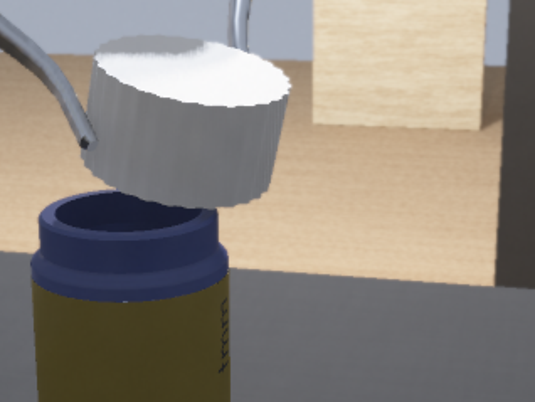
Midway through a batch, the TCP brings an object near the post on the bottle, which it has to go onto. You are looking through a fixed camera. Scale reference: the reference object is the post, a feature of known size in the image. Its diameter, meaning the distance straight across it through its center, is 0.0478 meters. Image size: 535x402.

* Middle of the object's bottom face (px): (175, 165)
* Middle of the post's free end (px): (128, 210)
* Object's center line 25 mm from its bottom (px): (190, 81)
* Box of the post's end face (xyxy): [42, 188, 214, 235]
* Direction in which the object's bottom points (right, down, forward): [-0.16, 0.89, 0.43]
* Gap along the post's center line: 7.9 mm
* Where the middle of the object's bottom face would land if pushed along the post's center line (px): (176, 193)
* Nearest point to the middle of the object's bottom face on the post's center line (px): (127, 181)
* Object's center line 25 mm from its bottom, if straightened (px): (173, 76)
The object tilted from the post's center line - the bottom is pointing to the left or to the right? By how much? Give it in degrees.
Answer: Left, 10 degrees
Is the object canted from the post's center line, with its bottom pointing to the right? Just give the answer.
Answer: No
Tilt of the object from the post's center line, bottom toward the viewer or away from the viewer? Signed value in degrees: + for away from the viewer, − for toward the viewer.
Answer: +10
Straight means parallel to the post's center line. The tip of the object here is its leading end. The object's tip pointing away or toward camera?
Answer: away
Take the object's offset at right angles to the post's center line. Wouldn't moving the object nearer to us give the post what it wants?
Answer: Yes
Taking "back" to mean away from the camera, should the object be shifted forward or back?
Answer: forward
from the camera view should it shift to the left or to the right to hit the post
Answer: to the left
